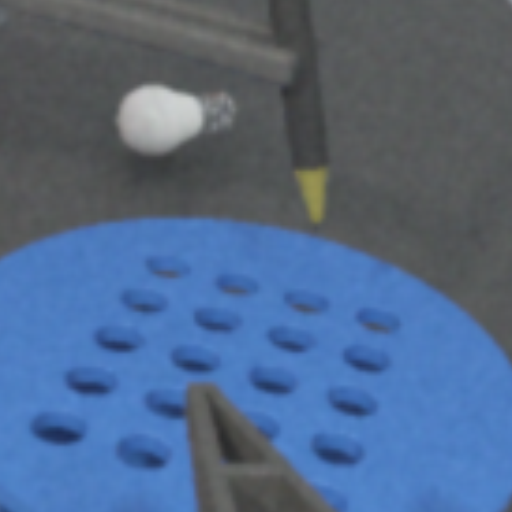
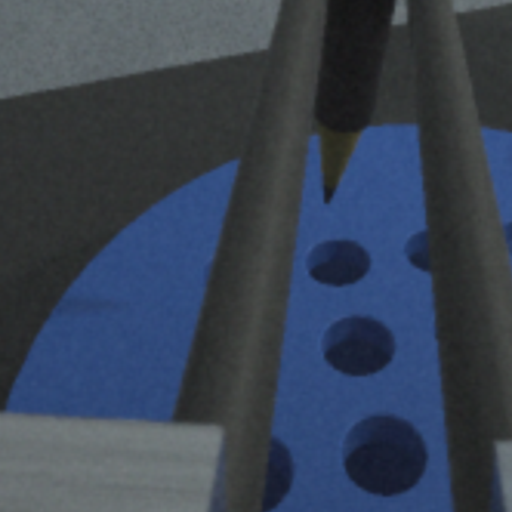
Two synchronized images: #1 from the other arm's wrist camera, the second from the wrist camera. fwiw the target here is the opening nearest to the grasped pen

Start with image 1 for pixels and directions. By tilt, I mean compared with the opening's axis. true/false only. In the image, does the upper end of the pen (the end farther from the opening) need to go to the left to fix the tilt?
false
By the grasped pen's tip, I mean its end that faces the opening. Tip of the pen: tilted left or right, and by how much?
Right by 15°
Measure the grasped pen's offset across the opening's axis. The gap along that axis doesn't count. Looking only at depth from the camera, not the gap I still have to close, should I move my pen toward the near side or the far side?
Toward the near side.
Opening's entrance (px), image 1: (291, 337)
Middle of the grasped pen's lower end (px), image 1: (319, 237)
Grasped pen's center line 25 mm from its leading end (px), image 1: (309, 152)
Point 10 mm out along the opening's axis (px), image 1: (297, 307)
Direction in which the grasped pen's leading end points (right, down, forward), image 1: [0.21, 0.82, 0.53]
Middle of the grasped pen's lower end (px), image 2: (327, 201)
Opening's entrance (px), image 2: (357, 343)
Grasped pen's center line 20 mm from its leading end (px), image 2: (341, 119)
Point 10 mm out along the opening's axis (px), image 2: (357, 297)
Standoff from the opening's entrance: 29 mm
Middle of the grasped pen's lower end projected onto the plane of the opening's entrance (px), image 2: (326, 340)
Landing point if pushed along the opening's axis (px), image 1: (301, 328)
